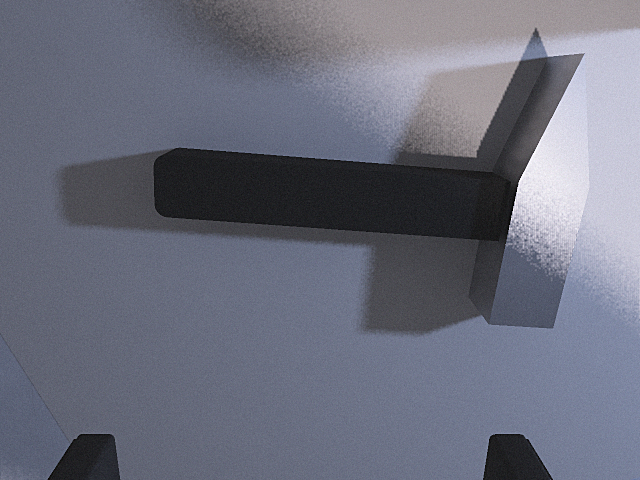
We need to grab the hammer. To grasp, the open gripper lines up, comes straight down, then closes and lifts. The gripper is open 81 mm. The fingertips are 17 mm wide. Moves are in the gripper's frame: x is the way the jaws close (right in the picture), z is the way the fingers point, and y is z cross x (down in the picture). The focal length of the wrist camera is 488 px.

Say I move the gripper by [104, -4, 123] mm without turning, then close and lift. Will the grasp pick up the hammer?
Yes
